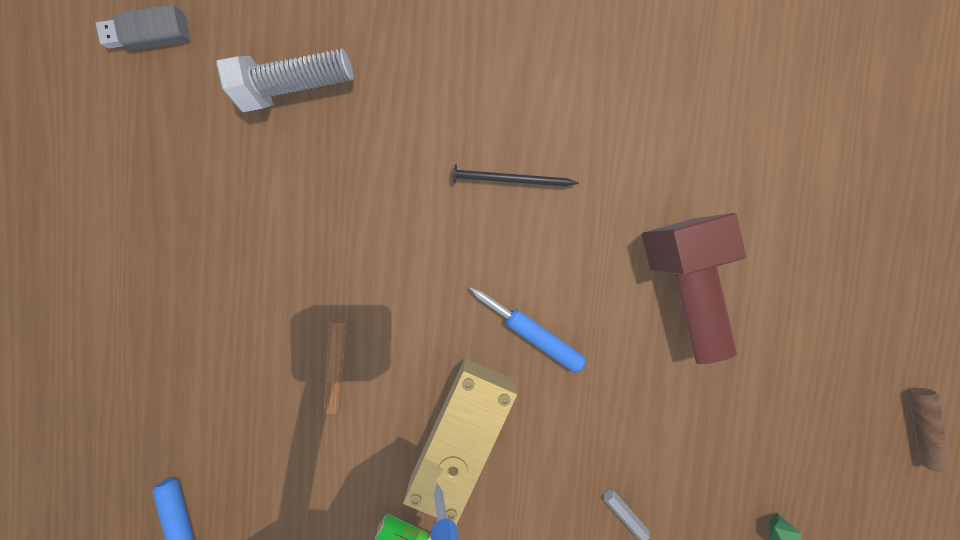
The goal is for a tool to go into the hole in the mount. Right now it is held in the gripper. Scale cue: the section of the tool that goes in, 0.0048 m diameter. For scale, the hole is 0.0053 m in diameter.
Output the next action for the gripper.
Tilt the tool's tail end 11.9° left, pivoting on its tip. Move the tool 8 mm right and 4 mm toward the camera. Then guide it straight in.
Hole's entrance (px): [452, 472]
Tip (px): [437, 484]
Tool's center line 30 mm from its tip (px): [443, 528]
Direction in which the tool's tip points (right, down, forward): [-0.22, -0.07, 0.97]
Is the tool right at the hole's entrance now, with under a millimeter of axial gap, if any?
No
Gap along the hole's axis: 5 mm
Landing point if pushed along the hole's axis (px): [438, 478]
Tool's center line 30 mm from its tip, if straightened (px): [429, 529]
